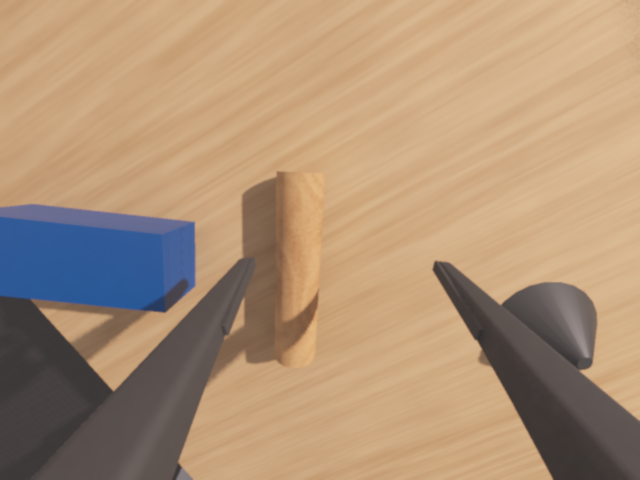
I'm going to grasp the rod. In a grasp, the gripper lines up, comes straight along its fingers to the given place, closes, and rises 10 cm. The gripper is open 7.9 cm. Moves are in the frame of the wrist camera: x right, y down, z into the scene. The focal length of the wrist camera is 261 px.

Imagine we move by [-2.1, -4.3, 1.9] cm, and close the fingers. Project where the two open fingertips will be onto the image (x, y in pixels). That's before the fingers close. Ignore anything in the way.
[224, 176] and [377, 178]

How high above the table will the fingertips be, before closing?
2.4 cm

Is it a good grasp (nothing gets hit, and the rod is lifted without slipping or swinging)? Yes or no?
No

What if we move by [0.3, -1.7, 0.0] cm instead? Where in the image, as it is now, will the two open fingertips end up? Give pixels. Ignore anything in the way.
[261, 223] and [439, 226]

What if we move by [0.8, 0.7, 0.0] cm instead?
[273, 277] and [450, 281]
